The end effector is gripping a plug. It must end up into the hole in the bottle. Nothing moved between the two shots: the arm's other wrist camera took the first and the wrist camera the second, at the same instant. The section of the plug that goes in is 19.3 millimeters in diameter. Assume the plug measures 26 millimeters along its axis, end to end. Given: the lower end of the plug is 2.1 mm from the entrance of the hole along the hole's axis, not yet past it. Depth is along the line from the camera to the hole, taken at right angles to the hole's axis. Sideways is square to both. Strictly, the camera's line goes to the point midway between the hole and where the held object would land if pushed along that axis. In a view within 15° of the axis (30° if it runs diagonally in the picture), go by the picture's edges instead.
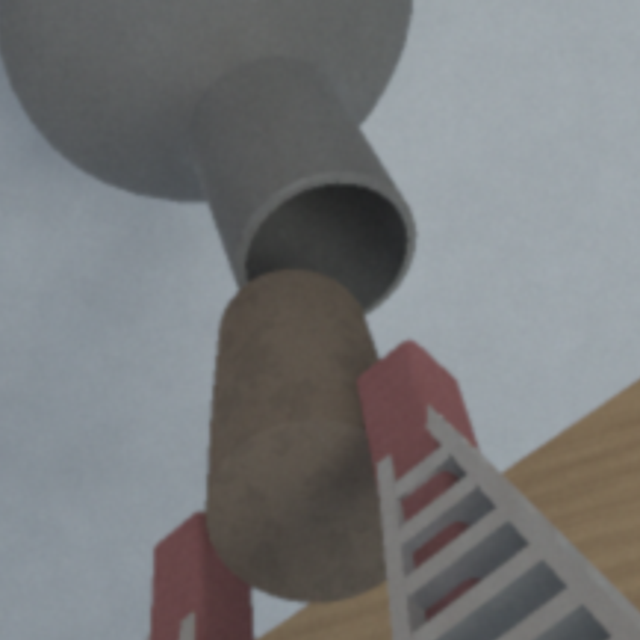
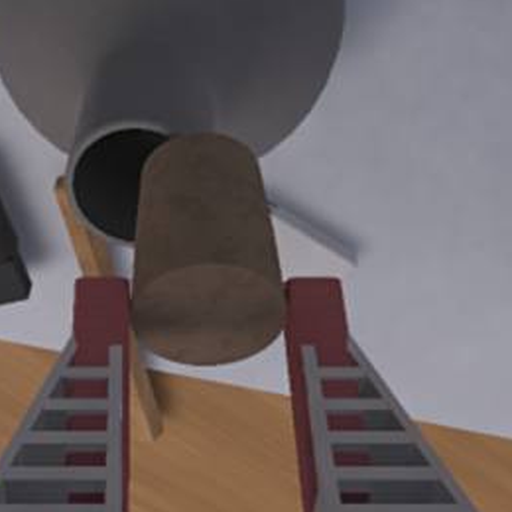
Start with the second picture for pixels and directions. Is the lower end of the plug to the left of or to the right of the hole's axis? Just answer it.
Right
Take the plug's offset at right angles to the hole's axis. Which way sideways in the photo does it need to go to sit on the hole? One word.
left
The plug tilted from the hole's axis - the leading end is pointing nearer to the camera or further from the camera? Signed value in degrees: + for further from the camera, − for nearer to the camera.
-12
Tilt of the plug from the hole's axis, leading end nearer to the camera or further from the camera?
Nearer
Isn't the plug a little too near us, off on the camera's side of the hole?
Yes
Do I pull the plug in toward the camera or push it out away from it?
Push it out away from the camera, 3.8 mm.
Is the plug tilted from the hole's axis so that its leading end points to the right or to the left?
Left
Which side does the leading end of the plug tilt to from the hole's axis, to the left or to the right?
Left
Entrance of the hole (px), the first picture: [327, 255]
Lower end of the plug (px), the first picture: [293, 336]
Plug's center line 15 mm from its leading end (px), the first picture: [304, 427]
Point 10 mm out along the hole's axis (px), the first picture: [356, 315]
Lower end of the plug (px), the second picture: [201, 178]
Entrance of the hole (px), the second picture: [137, 187]
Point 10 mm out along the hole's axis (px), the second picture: [132, 223]
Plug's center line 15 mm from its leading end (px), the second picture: [205, 253]
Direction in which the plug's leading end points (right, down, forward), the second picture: [0.00, -0.78, 0.62]
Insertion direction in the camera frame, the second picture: [0.08, -0.62, 0.78]
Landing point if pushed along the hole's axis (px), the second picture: [201, 171]
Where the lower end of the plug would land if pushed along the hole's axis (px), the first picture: [287, 323]
